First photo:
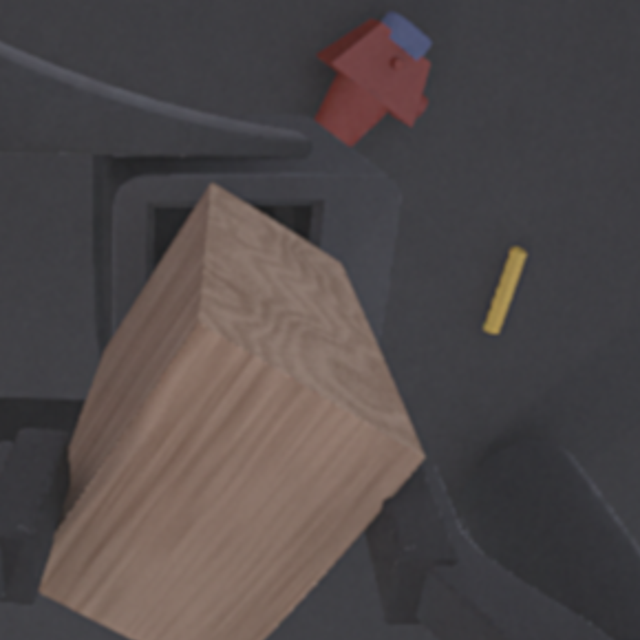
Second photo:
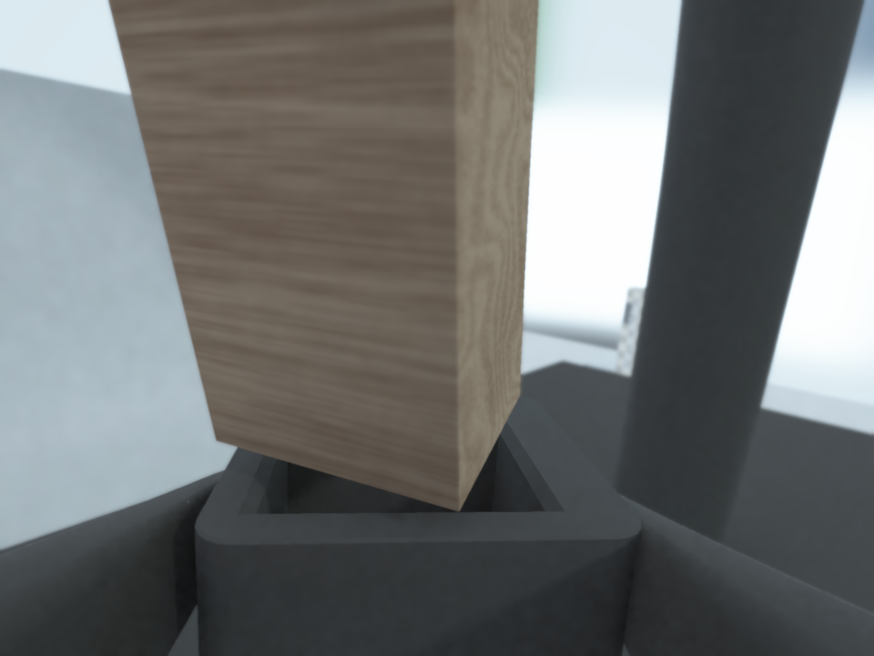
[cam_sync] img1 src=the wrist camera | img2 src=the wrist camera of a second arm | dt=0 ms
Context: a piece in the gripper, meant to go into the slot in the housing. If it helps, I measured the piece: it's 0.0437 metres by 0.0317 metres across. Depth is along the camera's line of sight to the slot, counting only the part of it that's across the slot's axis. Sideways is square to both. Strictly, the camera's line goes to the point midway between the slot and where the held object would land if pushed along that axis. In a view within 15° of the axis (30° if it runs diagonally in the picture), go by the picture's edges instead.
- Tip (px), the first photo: (220, 308)
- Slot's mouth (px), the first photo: (231, 308)
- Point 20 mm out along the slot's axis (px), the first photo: (252, 351)
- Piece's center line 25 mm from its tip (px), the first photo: (219, 354)
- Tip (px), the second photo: (376, 417)
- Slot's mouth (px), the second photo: (400, 457)
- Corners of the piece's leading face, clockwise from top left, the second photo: (216, 441), (322, 356), (519, 395), (459, 511)
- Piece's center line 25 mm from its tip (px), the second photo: (364, 285)
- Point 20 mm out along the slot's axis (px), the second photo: (406, 356)
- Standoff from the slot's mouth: 10 mm
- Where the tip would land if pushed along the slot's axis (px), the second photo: (373, 469)
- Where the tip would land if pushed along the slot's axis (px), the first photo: (210, 288)
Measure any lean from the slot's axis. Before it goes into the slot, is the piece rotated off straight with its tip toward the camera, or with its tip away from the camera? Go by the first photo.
It's rotated with its tip away from the camera.
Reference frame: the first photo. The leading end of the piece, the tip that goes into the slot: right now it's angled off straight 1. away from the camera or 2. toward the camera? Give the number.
1
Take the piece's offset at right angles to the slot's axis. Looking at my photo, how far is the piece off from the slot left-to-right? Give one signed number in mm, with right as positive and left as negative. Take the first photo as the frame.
-2 mm
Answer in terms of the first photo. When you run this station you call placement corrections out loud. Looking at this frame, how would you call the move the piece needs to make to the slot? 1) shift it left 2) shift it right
2
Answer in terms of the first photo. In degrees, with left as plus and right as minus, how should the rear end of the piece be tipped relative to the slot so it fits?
-9°
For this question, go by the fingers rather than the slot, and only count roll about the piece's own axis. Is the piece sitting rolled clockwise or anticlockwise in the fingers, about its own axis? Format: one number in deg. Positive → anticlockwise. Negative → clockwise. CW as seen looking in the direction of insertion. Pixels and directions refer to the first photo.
-29
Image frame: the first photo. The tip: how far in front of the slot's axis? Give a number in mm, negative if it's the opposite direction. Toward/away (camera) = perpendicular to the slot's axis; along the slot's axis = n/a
7
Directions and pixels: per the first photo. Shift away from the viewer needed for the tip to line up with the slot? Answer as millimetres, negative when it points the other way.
7
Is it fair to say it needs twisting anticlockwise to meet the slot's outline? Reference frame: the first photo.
Yes
